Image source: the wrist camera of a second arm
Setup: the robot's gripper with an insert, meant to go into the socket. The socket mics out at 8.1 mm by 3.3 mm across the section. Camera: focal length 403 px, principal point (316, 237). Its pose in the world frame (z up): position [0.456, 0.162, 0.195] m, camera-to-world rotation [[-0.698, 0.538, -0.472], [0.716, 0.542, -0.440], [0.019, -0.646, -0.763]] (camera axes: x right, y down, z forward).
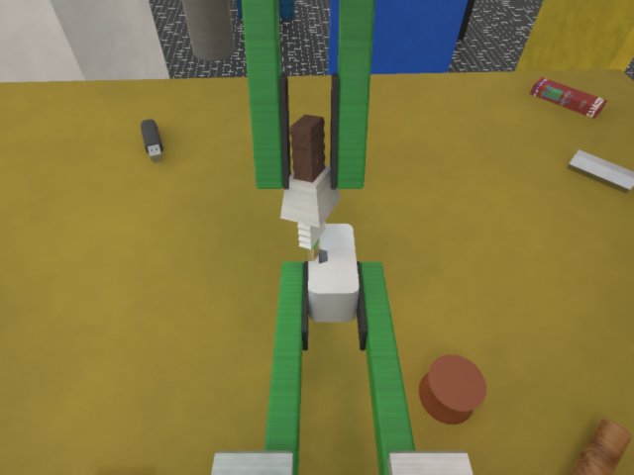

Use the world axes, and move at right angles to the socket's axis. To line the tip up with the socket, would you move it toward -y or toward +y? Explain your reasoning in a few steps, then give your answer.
Move to the right ≈ 3.7 mm, along [-0.69, 0.72, 0.02]
Move further from the camera ≈ 0.2 mm, along [-0.71, -0.68, -0.16]
y: 3.7 × 0.72 + 0.2 × -0.68 = 2.5 mm
Final answer: +y

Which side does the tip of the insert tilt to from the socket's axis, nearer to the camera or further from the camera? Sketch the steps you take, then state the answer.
Tip at (313, 255)
50 mm back along its center line: (307, 131)
If it were straight, that would be at (312, 134)
The difference has a component of 2.4 px further from the camera
At about 1.49 px/mm, that's 2.4 / 1.49 = 1.6 mm
Its back end leans asin(1.6 / 50) = 2° that way, so its tip points nearer to the camera
Final answer: Nearer

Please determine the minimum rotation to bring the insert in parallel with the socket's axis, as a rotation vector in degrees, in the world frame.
[-3, 0, 0]

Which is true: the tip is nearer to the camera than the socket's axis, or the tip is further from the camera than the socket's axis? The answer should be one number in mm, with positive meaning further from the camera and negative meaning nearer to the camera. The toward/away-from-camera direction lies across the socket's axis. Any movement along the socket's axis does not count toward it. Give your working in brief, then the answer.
Tip at (313, 255), socket at (323, 256)
Gap along the axis ≈ 0.3 mm
Pushed straight in, it lands at (313, 256)
Its miss has a component of 0.4 px nearer to the camera
Scale that way ≈ 1.79 px/mm
Offset = 0.4 / 1.79 = 0.2 mm
Final answer: -0.2

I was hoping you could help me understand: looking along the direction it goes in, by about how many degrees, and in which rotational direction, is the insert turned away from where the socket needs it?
24° clockwise

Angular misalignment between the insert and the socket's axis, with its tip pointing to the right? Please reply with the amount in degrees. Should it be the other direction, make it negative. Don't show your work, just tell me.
2

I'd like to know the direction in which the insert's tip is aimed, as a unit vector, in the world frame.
[0.11, 0.17, -0.98]

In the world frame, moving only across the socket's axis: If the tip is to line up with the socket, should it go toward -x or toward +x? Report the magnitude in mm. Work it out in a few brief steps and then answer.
Move to the right ≈ 3.7 mm, along [-0.69, 0.72, 0.02]
Move further from the camera ≈ 0.2 mm, along [-0.71, -0.68, -0.16]
x: 3.7 × -0.69 + 0.2 × -0.71 = -2.7 mm
Final answer: -x, 2.7 mm

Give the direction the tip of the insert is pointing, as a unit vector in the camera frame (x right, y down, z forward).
[0.03, 0.78, 0.62]
